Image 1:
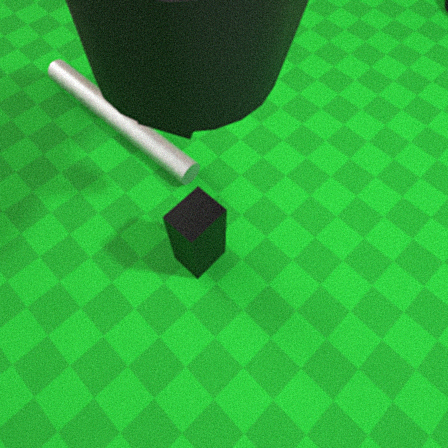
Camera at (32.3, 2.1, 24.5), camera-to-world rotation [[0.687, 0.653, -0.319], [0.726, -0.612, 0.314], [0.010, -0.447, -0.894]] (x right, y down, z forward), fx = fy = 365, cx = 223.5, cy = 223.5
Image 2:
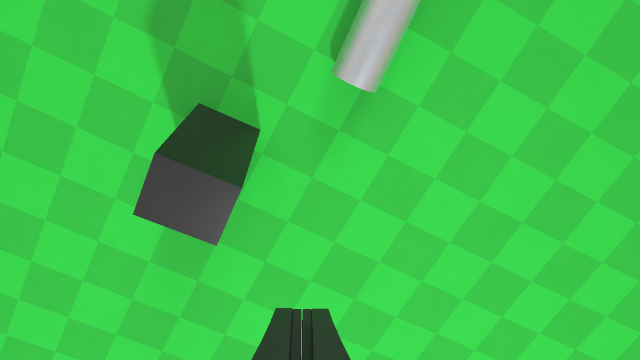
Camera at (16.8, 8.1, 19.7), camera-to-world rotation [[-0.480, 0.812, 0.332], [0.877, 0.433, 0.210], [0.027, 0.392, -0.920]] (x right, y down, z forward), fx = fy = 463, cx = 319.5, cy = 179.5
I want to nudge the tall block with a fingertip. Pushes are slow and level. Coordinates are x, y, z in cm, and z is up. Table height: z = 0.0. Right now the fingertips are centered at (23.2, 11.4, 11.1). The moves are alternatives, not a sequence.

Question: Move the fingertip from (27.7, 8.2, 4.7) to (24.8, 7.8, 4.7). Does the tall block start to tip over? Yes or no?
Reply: Yes

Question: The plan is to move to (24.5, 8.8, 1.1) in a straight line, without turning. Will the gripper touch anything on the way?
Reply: Yes.

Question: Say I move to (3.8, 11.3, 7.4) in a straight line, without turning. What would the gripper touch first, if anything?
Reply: Nothing

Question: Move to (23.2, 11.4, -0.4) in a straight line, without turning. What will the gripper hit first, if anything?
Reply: The tall block
